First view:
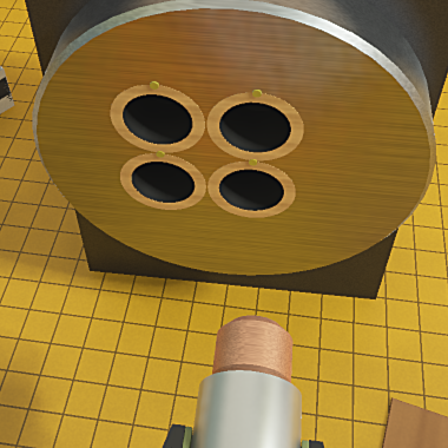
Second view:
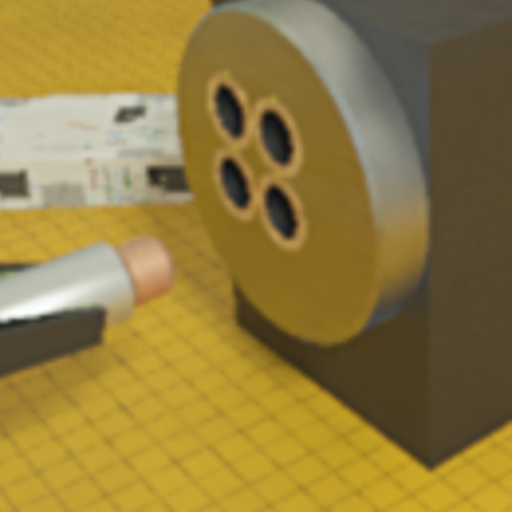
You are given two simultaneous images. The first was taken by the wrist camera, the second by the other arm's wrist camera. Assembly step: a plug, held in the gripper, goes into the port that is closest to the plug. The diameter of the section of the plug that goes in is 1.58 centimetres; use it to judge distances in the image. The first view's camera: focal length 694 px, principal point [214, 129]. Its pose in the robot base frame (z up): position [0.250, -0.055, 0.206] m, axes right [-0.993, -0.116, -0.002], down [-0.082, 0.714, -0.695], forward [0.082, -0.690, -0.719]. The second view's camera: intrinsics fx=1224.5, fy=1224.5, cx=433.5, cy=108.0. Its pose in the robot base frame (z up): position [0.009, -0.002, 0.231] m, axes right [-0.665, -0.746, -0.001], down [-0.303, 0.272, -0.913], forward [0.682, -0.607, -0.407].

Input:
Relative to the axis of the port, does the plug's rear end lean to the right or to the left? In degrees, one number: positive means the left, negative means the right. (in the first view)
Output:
0
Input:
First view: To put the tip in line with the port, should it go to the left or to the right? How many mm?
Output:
3.8 mm left
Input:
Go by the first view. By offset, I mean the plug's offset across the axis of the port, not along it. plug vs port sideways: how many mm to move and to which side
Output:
3.8 mm, left
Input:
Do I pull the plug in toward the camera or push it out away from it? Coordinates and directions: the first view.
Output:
Push it out away from the camera, 1.4 mm.
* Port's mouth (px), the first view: [251, 190]
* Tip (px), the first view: [255, 328]
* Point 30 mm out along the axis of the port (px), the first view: [240, 296]
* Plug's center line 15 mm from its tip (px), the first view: [249, 399]
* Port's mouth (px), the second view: [280, 212]
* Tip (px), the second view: [163, 262]
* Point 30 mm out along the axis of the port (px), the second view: [184, 249]
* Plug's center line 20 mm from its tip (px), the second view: [90, 291]
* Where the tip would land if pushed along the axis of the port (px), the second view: [288, 212]
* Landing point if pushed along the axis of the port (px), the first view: [267, 188]
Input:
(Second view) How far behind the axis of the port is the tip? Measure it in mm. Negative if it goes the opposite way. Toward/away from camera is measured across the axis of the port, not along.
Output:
-4.0
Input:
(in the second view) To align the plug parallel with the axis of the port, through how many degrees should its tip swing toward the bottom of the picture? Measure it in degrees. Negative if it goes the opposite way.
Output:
0
